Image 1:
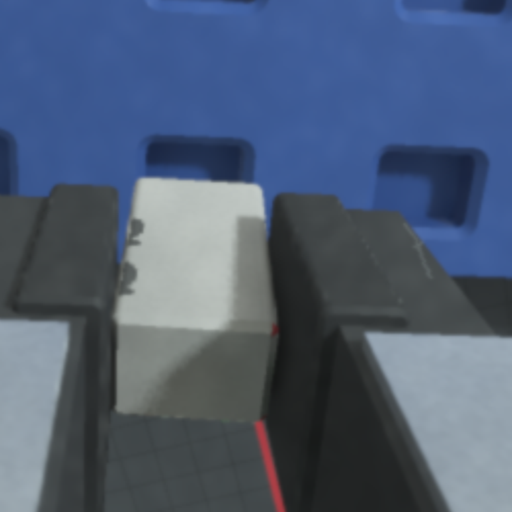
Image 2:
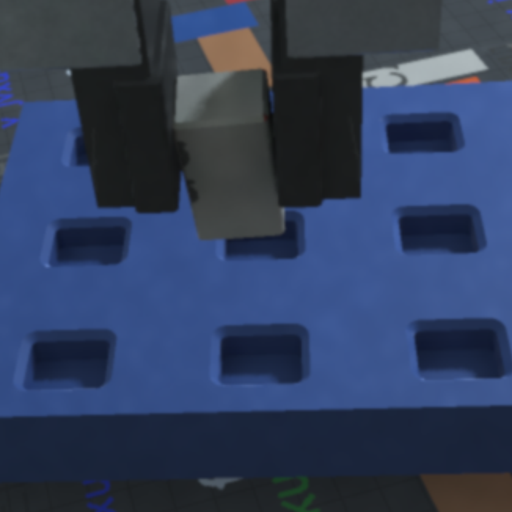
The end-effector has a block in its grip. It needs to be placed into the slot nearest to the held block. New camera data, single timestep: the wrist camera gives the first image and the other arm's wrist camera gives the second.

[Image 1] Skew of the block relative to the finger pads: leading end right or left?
Right
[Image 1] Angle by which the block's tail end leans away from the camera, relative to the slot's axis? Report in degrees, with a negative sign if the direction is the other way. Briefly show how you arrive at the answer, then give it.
If it were straight, the block would be seen about 19° from end-on
It's seen about 29° from end-on
Its tail end leans 29 - 19 = 10° farther from the camera, so its leading end points closer to the camera
So: +10
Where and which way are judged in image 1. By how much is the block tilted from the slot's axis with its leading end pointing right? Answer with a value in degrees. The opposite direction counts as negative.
+6
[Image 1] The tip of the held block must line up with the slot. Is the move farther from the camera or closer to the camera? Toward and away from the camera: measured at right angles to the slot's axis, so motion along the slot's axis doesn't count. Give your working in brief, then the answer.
Image 1: leading end at (195, 222), slot at (194, 184)
Image 2: leading end at (241, 214), slot at (260, 353)
Let g be the gap along the axis, d the offset away from image 1's camera, and s the offset to the right in image 1
s ≈ -0.8 mm
In image 1 it looks 4.8 mm out along the axis: 0.29 g + 0.96 d + 0.01 s = 4.8
In image 2 it looks 26.1 mm out along the axis: 0.68 g - 0.72 d + 0.13 s = 26.1
Solving: g = 33.2 mm, d = -5.0 mm
So: Farther
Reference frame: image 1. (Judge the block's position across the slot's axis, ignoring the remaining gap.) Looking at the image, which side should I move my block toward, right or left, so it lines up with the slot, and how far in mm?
Right, 0.8 mm
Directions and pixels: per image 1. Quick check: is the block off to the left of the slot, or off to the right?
It's off to the left.
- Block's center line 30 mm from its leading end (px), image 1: (190, 369)
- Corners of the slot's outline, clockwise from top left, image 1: (146, 143), (246, 147), (240, 223), (143, 220)
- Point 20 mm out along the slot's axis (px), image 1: (201, 223)
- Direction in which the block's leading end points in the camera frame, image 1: [0.05, -0.50, 0.86]
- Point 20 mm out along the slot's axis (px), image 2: (255, 282)
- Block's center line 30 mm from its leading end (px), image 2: (219, 98)
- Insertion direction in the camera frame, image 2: [0.07, 0.75, 0.66]
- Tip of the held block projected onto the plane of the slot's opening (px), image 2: (251, 337)
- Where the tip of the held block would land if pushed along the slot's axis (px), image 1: (184, 157)
